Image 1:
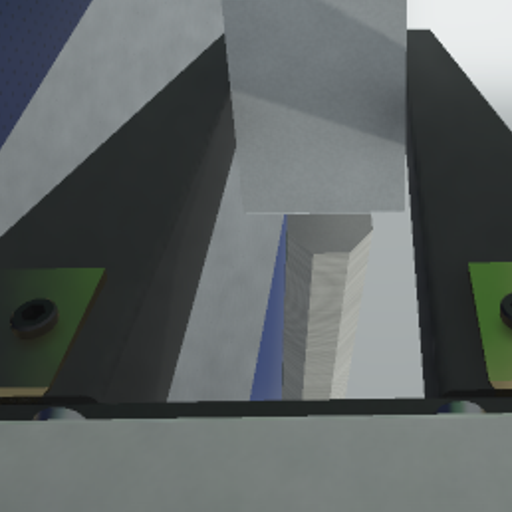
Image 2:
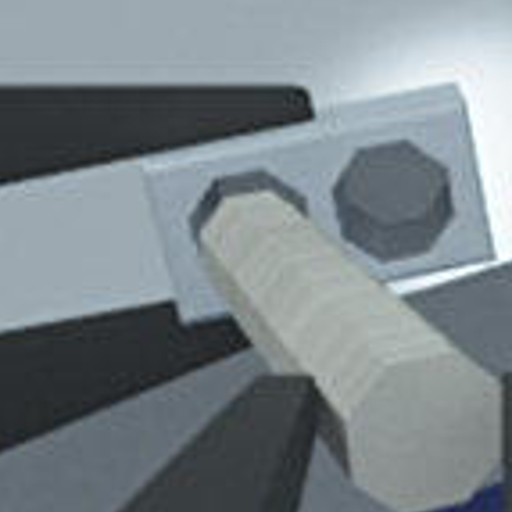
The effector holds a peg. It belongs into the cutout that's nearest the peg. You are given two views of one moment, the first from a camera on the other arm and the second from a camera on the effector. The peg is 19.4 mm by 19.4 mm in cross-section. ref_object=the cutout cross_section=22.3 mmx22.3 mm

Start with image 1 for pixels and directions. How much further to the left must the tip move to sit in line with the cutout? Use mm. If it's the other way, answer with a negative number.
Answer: 0
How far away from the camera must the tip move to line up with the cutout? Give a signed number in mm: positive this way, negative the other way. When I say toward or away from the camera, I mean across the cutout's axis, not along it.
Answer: -2
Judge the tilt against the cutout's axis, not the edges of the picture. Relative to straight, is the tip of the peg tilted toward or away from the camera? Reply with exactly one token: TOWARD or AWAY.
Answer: TOWARD
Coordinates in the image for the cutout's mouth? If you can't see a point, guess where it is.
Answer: [326, 165]
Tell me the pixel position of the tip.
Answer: [329, 216]
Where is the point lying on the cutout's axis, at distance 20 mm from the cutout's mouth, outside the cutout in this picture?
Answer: [329, 237]
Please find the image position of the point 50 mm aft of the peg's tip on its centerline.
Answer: [319, 322]
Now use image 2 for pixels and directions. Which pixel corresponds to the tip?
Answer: [255, 246]
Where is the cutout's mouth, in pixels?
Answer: [252, 232]
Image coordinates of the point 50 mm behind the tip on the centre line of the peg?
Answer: [328, 325]
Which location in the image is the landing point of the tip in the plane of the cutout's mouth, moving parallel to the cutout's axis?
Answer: [263, 230]
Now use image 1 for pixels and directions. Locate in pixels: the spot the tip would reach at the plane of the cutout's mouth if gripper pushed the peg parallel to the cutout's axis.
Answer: [327, 159]
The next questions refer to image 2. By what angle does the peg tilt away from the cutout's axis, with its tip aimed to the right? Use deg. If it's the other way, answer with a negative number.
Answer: -17.5
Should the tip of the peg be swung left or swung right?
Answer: It should be swung right.
